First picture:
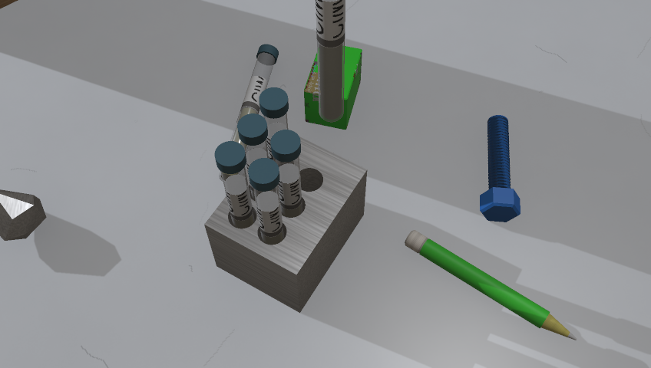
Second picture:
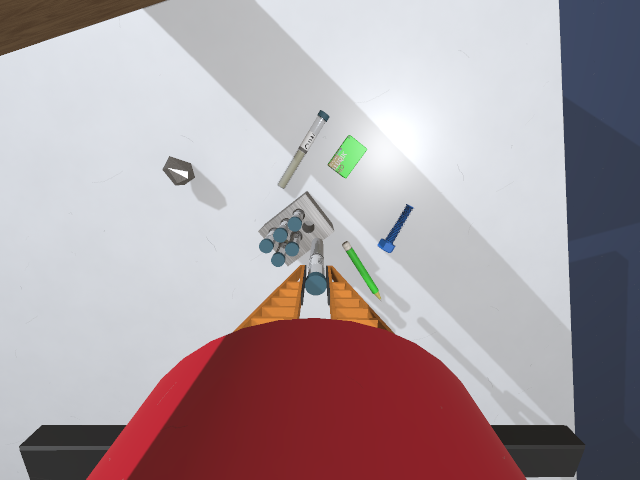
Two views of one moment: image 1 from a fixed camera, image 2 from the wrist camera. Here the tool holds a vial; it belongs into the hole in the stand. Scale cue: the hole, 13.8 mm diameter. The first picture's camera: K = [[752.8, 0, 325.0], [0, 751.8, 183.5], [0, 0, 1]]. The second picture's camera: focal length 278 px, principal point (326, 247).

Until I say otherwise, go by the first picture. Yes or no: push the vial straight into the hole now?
No. Shift the vial 10.8 mm left. Then slide it straight in.
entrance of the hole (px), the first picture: (309, 179)
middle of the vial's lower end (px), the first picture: (331, 113)
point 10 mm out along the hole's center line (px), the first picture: (308, 168)
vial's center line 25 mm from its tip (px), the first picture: (331, 75)
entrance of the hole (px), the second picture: (308, 227)
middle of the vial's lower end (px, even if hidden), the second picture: (317, 243)
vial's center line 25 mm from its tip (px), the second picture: (317, 251)
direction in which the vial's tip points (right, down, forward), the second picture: [-0.02, -0.28, 0.96]
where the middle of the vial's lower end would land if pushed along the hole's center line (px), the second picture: (317, 230)
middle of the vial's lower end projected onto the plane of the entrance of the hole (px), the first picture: (331, 179)
